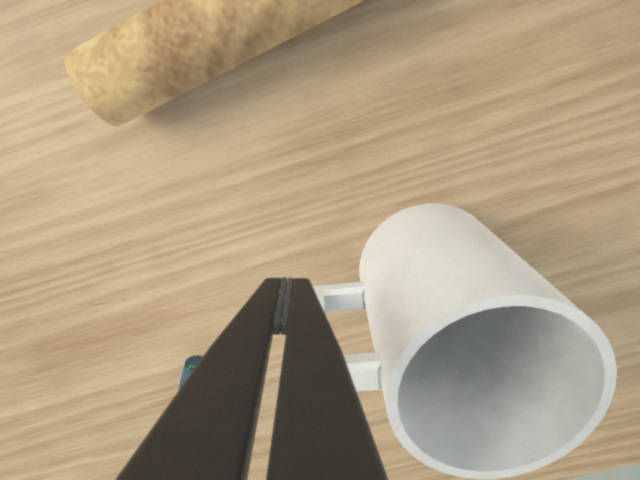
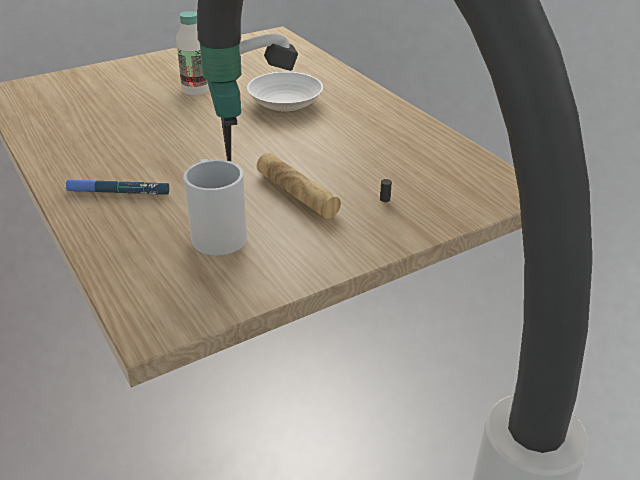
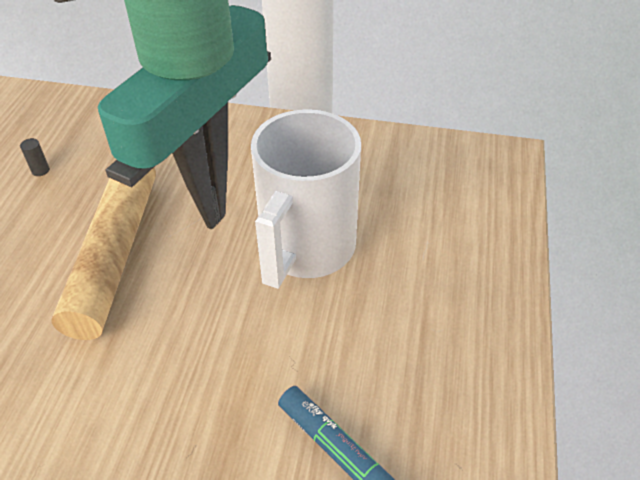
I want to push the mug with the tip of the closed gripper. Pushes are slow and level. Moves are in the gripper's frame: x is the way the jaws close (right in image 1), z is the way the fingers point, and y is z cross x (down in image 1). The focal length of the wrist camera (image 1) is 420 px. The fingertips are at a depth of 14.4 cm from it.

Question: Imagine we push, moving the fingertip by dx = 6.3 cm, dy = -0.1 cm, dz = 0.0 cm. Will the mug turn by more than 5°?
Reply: Yes
